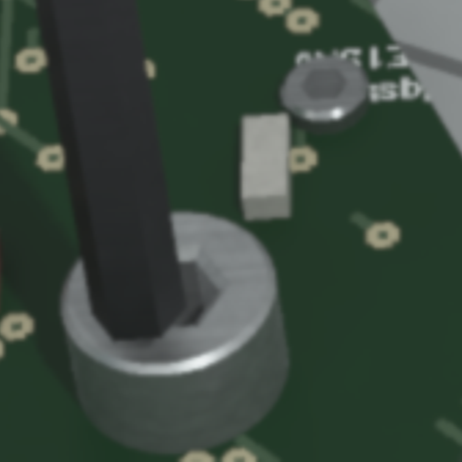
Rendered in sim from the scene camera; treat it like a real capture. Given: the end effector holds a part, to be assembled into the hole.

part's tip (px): [139, 314]
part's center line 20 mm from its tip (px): [95, 62]
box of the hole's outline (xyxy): [120, 253, 215, 322]
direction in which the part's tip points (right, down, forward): [0.01, 0.77, 0.63]
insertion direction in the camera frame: [0.00, 0.73, 0.68]
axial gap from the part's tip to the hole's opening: 2.1 mm
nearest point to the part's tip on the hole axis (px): [163, 263]
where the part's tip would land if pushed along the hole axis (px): [144, 338]
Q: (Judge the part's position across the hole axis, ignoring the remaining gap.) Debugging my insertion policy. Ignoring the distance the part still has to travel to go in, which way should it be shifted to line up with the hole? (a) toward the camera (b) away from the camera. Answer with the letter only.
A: b
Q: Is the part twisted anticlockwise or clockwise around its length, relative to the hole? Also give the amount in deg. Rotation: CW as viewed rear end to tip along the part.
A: clockwise, 1°
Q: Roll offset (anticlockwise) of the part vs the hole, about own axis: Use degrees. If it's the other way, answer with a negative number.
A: -1
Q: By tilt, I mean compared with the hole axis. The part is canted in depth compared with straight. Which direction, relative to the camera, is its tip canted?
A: Toward the camera
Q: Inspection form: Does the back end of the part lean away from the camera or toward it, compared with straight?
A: The back end leans 4° away from the camera.
